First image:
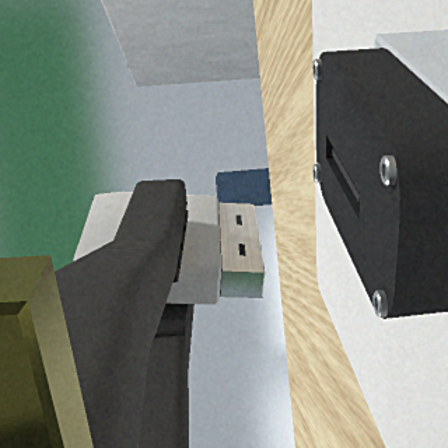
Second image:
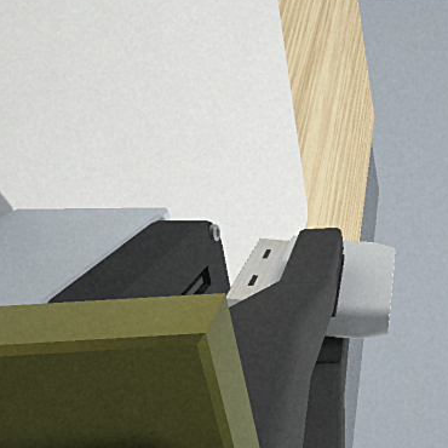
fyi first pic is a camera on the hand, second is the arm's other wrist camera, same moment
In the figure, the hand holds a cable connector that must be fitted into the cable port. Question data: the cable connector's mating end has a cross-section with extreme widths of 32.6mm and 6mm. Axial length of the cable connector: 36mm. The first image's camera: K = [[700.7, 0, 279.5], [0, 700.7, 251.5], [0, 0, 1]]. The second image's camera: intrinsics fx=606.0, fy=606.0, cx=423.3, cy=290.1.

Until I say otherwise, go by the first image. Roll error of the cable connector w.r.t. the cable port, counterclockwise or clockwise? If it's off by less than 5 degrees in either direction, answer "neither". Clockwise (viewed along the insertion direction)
neither
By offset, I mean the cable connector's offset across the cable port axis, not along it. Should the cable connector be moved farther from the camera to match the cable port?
Yes
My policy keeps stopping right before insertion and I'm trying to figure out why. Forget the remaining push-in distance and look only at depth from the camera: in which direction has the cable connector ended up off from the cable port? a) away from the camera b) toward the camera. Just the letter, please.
b
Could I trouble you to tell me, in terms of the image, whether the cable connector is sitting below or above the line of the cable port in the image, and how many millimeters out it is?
Below, 14 mm
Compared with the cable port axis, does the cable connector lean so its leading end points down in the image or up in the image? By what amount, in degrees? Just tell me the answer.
Down, 7.9 degrees
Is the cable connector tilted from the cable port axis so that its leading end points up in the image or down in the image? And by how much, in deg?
Down, 7.9 degrees
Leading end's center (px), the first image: (258, 247)
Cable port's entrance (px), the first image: (341, 174)
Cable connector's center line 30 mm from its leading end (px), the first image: (117, 241)
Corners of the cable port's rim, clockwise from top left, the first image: (326, 134), (360, 193), (359, 220), (326, 158)
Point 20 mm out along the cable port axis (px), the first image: (252, 182)
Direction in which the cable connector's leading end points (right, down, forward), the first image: [0.99, 0.04, 0.13]
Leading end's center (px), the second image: (243, 276)
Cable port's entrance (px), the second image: (187, 300)
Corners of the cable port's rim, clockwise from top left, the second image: (207, 265), (211, 284), (163, 341), (157, 319)
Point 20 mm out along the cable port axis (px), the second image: (260, 300)
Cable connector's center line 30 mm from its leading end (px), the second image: (365, 286)
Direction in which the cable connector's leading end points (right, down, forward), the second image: [-1.00, -0.08, -0.05]
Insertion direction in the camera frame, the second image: [-1.00, 0.00, 0.06]
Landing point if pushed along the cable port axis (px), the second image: (163, 276)
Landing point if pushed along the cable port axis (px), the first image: (349, 238)
